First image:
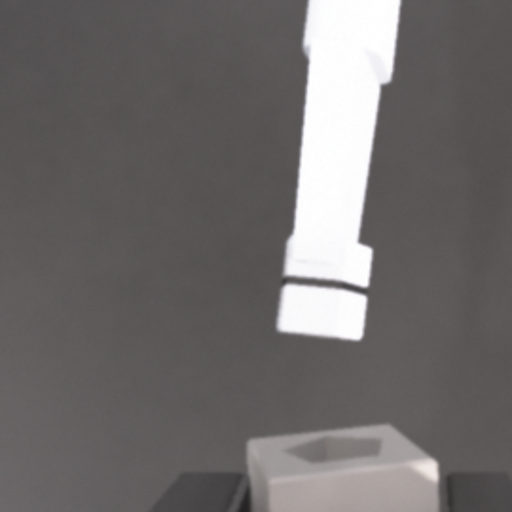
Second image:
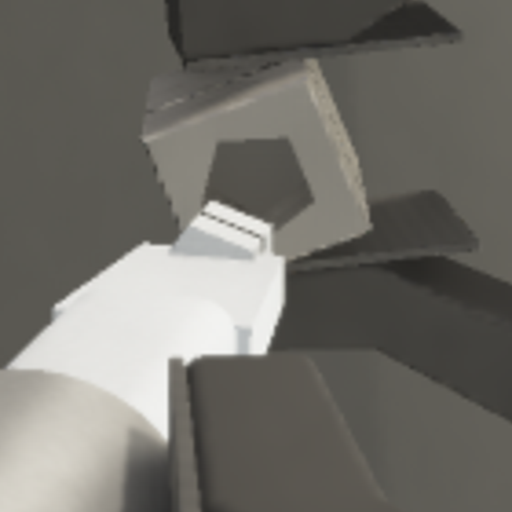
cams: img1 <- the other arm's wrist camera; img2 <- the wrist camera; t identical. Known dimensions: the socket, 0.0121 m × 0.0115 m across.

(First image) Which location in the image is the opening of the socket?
(336, 448)
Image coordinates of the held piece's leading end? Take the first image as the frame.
(315, 334)
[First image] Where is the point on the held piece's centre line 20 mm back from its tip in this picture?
(335, 169)
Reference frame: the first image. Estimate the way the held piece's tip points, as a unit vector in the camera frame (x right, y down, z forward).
[-0.11, 0.99, -0.14]
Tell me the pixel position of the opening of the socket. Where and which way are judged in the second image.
(256, 186)
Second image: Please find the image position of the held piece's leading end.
(228, 253)
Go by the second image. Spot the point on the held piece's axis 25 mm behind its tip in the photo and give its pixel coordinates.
(172, 323)
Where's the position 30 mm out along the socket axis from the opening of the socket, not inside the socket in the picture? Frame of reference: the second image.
(260, 301)
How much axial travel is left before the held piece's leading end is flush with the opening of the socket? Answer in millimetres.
12.8 mm
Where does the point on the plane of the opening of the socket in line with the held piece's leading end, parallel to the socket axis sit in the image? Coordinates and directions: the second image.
(229, 207)
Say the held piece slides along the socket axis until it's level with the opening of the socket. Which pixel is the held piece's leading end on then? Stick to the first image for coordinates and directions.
(320, 442)
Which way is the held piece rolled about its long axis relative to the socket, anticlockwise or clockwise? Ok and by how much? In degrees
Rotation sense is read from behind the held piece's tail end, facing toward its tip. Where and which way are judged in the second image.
23° clockwise
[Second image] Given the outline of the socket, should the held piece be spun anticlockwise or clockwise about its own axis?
anticlockwise
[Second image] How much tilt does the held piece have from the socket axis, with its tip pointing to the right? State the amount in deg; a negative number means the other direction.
11
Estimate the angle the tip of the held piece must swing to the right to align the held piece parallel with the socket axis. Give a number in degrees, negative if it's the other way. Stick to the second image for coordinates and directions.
-11
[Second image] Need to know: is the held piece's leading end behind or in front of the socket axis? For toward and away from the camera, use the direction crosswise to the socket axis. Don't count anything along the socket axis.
behind
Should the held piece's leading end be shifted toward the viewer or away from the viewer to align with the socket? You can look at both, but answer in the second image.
toward
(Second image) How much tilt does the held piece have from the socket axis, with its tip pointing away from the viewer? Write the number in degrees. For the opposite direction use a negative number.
8
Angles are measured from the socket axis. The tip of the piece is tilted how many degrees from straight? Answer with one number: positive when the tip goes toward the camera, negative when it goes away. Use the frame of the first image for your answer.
+9°
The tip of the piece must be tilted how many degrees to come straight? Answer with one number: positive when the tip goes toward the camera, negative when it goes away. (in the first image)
-9°
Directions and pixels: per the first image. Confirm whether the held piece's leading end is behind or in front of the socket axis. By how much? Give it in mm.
3.3 mm behind
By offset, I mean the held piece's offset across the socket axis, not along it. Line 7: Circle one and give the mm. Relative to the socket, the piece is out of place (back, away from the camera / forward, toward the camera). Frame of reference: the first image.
Back, away from the camera, 3.3 mm
